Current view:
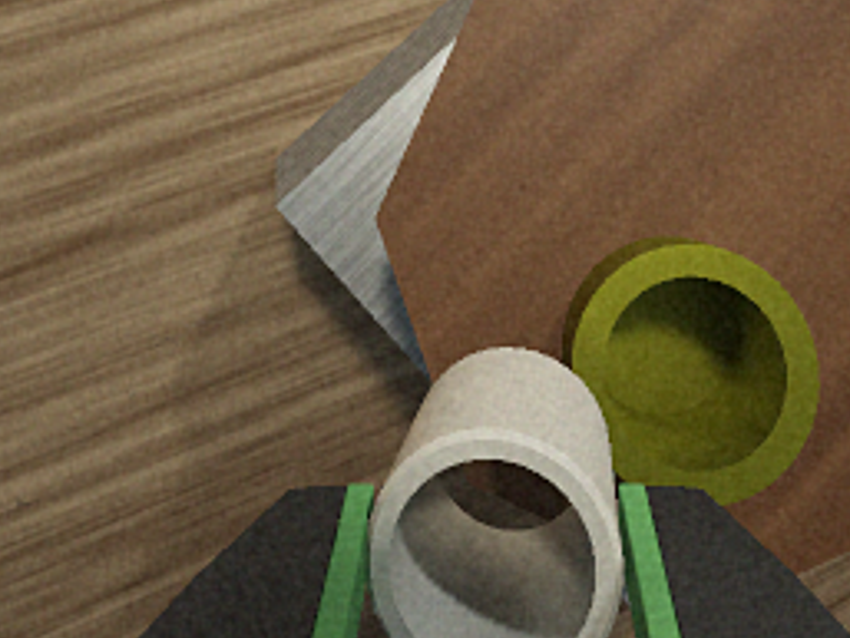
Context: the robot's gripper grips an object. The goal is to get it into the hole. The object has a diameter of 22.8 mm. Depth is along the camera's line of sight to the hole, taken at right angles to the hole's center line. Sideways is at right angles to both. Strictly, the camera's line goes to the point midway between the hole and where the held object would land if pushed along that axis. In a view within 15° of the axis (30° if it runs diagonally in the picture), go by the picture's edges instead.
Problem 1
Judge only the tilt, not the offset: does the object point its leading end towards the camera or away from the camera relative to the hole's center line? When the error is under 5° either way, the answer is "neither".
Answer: neither
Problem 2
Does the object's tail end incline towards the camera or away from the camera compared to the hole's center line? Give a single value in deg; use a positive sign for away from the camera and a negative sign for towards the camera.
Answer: +3
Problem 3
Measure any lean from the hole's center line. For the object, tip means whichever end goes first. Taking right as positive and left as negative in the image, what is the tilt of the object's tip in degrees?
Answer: 7°
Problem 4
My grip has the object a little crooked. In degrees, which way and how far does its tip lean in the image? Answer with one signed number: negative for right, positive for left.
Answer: -7°
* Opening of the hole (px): [695, 372]
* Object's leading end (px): [510, 448]
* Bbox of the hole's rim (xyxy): [604, 277, 786, 471]
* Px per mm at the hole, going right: 7.6
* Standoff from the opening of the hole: 10.5 mm
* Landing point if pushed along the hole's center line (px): [509, 420]
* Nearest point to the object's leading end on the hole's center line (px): [717, 394]
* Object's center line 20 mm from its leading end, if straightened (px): [514, 525]
